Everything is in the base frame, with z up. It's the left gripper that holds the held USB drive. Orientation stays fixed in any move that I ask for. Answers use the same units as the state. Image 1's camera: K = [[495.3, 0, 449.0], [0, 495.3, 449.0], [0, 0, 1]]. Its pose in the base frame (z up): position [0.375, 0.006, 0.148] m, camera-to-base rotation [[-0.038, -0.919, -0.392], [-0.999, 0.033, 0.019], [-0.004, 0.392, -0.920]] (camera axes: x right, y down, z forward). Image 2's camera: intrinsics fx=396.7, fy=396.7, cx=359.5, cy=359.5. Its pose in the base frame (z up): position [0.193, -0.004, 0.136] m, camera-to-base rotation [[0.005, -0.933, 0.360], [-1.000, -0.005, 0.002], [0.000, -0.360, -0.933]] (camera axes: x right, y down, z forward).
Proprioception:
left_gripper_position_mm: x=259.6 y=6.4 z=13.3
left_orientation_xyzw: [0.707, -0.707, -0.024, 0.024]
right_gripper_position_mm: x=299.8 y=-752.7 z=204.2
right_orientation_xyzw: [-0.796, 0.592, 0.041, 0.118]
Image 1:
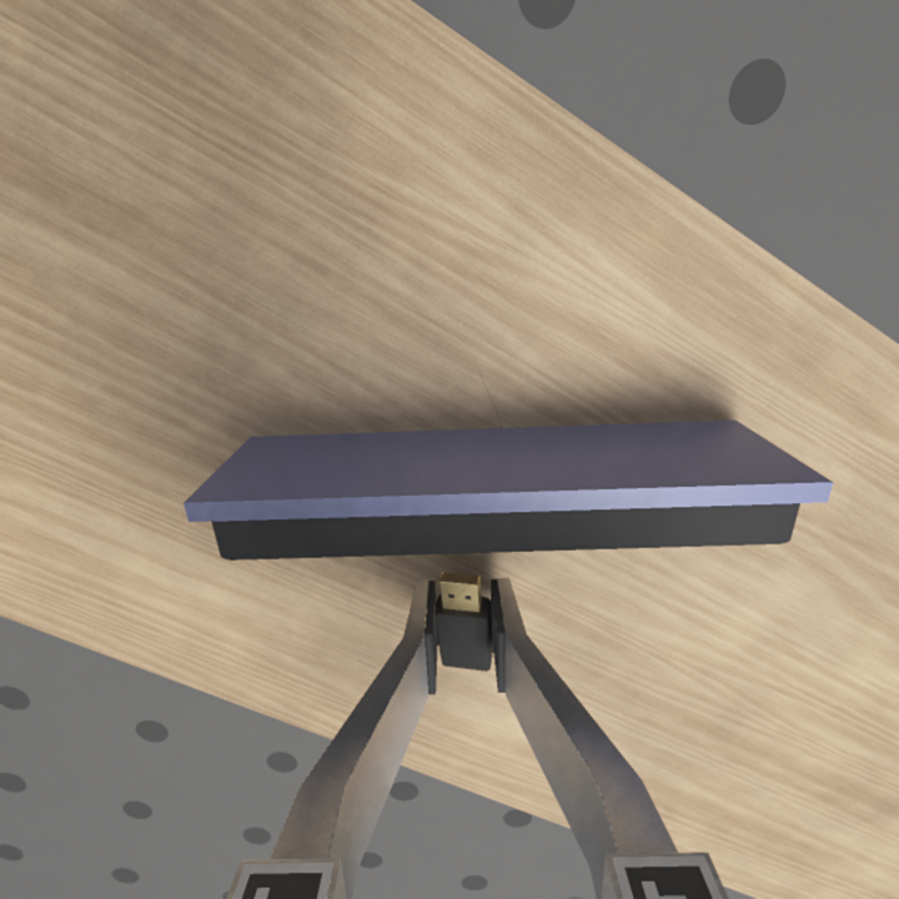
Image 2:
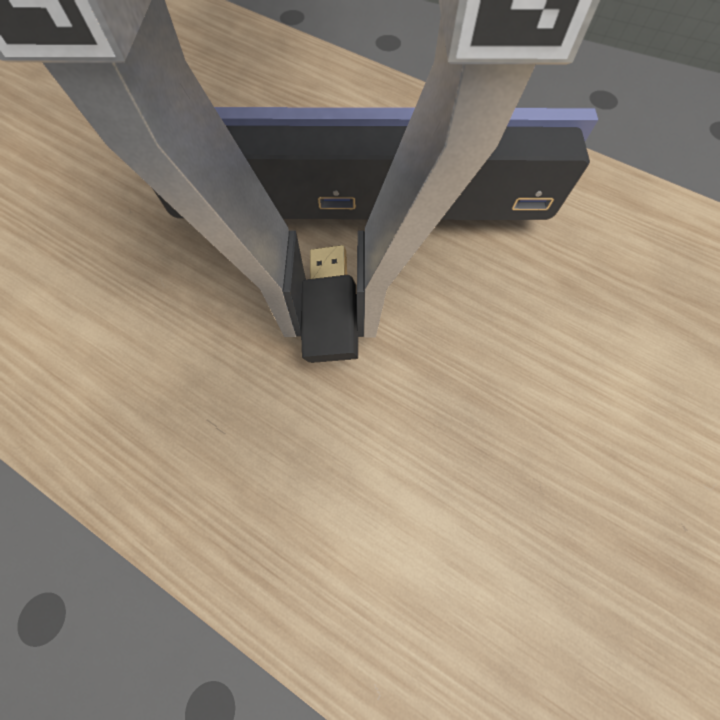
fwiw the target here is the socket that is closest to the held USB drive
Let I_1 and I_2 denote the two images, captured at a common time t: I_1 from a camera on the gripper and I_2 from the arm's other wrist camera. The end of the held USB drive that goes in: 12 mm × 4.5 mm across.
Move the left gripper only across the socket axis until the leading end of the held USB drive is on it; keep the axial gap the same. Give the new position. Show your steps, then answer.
Now at x=259.6 y=6.4 z=13.3
Move by x=0.0 y=-2.3 z=-1.4
x: 259.6 + 0.0 = 259.6
y: 6.4 - 2.3 = 4.1
z: 13.3 - 1.4 = 11.9
Final answer: x=259.6 y=4.1 z=11.9
